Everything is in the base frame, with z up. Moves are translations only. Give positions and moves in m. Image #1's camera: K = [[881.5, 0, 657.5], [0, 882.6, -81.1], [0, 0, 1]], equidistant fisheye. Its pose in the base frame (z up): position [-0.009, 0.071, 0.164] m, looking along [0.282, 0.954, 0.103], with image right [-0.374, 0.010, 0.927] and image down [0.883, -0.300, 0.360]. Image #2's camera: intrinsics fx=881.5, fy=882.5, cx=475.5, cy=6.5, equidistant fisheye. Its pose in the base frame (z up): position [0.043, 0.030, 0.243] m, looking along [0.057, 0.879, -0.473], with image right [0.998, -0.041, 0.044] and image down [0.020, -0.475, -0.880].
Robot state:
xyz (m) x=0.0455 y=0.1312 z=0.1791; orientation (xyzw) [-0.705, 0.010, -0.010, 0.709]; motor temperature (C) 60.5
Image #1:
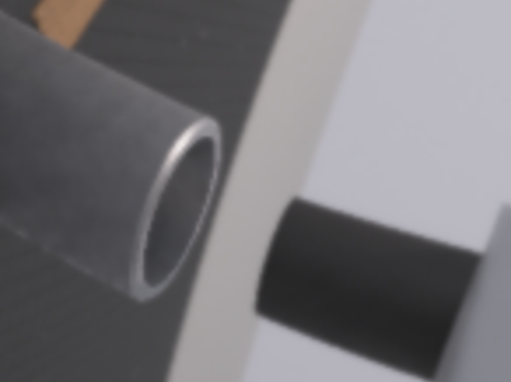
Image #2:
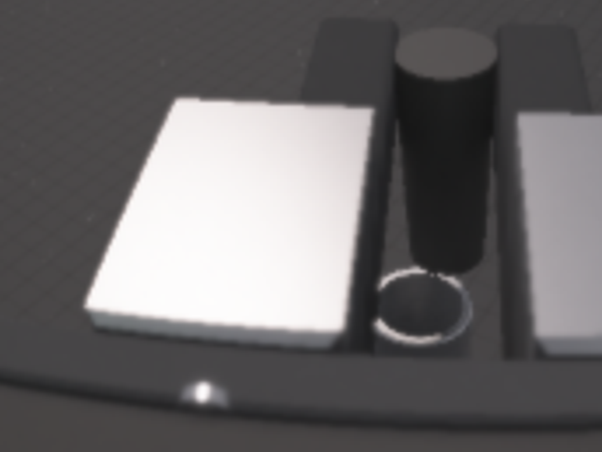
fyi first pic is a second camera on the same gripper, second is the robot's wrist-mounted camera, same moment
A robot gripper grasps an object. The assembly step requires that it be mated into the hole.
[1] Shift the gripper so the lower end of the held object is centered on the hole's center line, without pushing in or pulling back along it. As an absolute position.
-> x=0.0415 y=0.1273 z=0.1791
